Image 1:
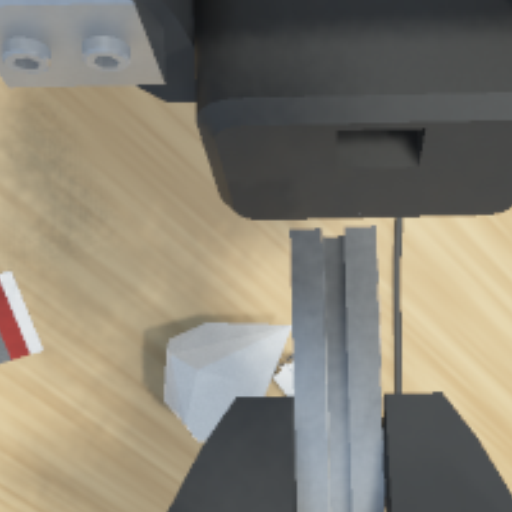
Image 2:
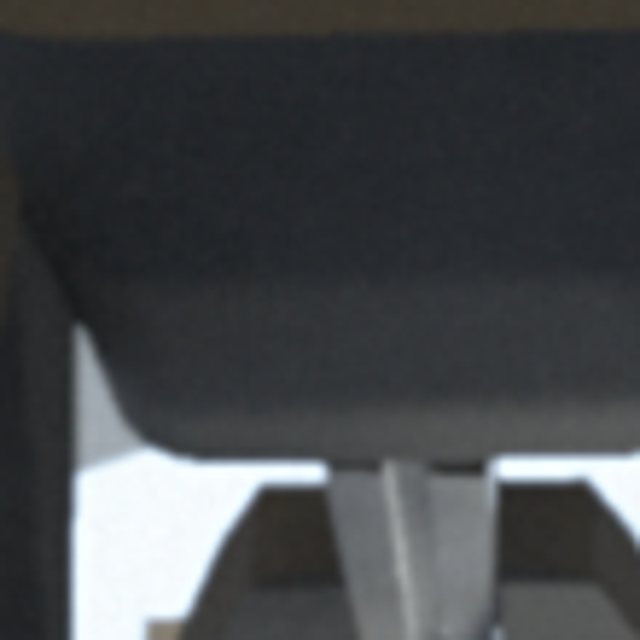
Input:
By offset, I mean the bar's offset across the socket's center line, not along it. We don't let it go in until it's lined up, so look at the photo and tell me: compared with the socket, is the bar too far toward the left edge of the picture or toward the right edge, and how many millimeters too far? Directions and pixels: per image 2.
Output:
Toward the left edge, 5.6 mm

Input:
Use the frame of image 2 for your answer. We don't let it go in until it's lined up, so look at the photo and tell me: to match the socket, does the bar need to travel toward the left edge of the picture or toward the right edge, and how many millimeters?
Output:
Toward the right edge, 5.6 mm

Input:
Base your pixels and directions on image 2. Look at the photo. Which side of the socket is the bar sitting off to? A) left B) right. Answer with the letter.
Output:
A

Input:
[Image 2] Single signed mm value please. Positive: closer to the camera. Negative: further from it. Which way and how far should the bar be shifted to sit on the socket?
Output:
0.7

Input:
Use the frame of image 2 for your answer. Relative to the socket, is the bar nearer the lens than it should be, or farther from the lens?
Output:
Farther
